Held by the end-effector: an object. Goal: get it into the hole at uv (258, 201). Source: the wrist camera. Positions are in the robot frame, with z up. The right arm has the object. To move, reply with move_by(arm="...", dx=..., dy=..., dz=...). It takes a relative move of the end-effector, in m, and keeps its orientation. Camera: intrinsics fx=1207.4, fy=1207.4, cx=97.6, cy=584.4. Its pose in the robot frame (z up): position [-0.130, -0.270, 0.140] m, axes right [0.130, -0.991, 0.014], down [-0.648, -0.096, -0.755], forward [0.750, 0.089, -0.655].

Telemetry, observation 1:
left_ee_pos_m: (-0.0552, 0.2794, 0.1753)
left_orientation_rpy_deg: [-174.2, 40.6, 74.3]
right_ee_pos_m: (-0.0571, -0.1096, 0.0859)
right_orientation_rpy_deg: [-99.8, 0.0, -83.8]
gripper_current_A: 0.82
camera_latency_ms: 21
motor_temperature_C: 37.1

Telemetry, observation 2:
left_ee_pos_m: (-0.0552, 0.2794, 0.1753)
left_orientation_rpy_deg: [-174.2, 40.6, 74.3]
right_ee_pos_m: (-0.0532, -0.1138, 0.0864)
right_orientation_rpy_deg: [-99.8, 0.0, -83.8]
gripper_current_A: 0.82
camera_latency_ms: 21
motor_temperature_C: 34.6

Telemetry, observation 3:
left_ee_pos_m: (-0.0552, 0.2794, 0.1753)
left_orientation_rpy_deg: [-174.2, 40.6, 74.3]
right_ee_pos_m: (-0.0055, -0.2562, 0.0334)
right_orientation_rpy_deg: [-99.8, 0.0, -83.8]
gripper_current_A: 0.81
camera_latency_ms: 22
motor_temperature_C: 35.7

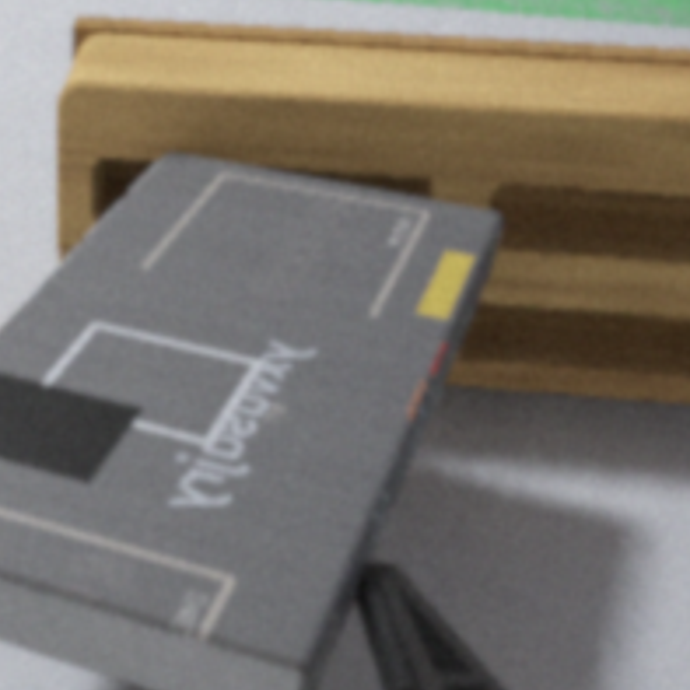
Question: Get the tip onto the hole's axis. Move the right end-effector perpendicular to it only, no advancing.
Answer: move_by(arm="right", dx=0.0000, dy=0.0130, dz=-0.0033)
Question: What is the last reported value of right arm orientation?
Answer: [-99.8, 0.0, -83.8]
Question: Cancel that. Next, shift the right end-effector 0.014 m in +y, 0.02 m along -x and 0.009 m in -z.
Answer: move_by(arm="right", dx=-0.0200, dy=0.0140, dz=-0.0090)
